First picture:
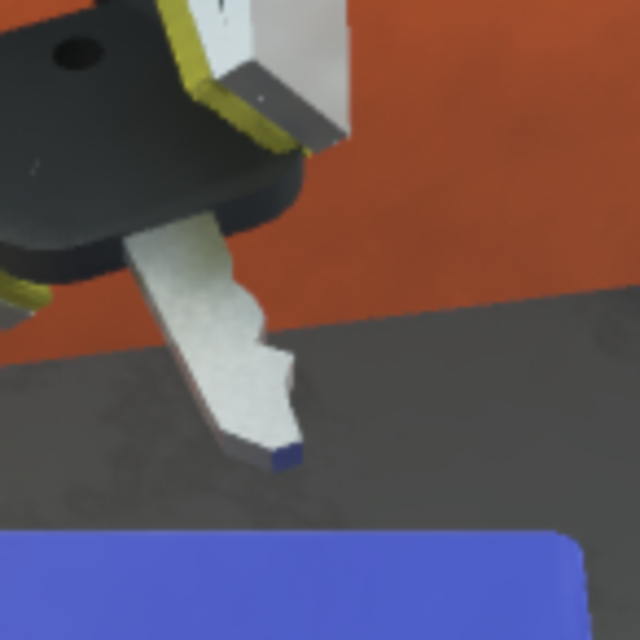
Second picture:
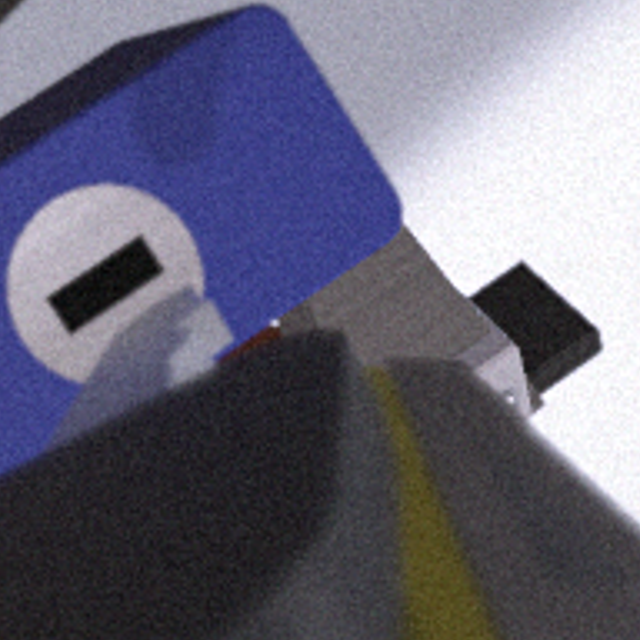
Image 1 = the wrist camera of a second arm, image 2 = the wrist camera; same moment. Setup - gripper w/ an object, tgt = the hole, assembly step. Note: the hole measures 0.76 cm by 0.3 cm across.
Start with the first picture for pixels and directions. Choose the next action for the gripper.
Tilt the object's tail end 22° right and 4° closer to the camera, pivoting on its tip. Move the object 3 mm left and 2 mm farther from the camera. Then slide it straight in.

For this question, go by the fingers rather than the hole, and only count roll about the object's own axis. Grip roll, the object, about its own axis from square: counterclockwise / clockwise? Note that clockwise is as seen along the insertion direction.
counterclockwise
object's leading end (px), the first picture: (287, 456)
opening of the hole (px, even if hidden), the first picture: (248, 604)
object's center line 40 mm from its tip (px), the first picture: (90, 89)
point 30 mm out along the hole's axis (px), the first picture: (249, 251)
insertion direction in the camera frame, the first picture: [0.00, 0.88, -0.48]
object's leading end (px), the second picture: (185, 309)
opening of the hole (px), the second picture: (105, 284)
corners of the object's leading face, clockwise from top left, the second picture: (160, 299), (190, 283), (211, 319), (180, 334)
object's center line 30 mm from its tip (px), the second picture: (71, 546)
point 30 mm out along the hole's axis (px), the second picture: (212, 374)
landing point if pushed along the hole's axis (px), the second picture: (151, 285)
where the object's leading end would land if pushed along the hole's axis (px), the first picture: (288, 589)
